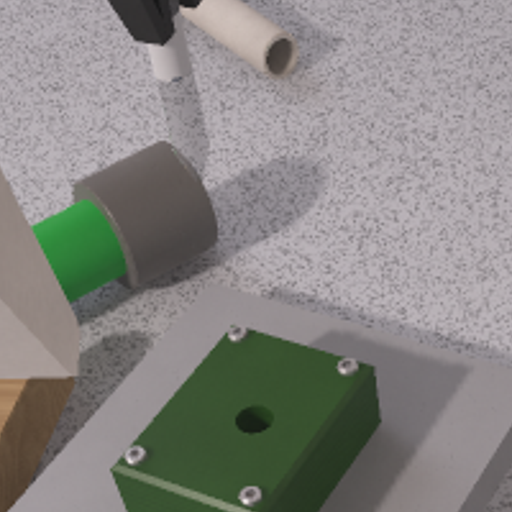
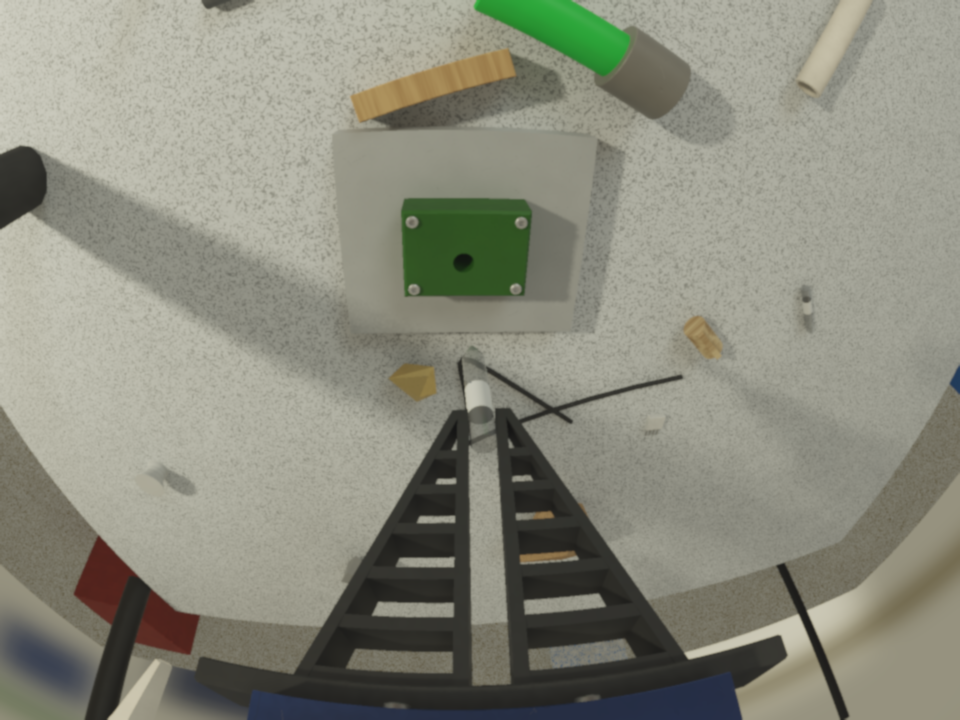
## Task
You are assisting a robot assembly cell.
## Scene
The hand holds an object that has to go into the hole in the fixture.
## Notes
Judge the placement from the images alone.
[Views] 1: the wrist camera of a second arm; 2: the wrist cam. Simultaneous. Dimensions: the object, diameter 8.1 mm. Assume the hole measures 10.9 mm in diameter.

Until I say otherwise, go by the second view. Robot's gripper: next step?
It's lined up and straight, so push it straight in.
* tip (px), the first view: [198, 178]
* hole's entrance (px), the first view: [254, 419]
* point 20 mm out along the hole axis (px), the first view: [241, 364]
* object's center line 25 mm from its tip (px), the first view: [173, 70]
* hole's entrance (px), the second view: [463, 263]
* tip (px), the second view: [471, 347]
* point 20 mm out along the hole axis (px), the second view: [465, 280]
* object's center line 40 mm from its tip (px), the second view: [481, 421]
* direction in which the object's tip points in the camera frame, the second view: [-0.08, -0.58, 0.81]
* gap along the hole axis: 75.6 mm
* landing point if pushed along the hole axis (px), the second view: [462, 264]
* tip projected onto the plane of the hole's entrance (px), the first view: [256, 421]
